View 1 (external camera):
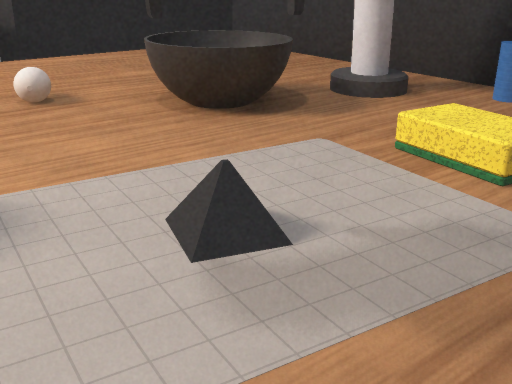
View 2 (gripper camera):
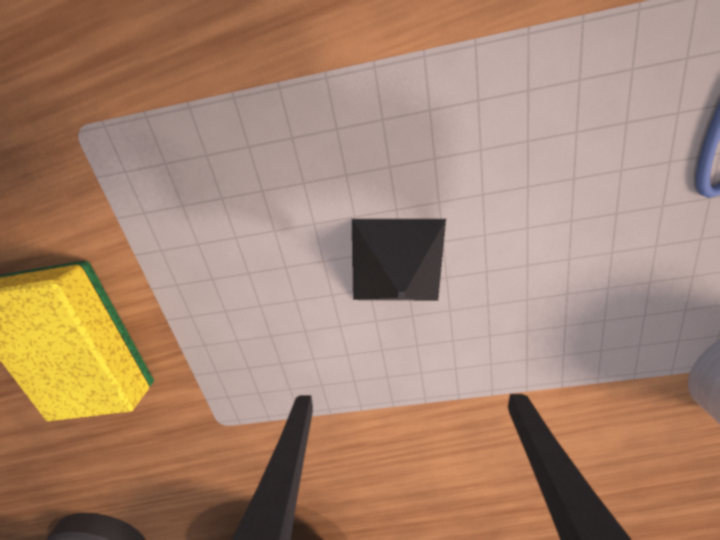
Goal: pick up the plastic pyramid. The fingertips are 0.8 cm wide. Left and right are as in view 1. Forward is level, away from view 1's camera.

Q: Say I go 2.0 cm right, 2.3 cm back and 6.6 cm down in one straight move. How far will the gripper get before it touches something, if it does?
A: All the way
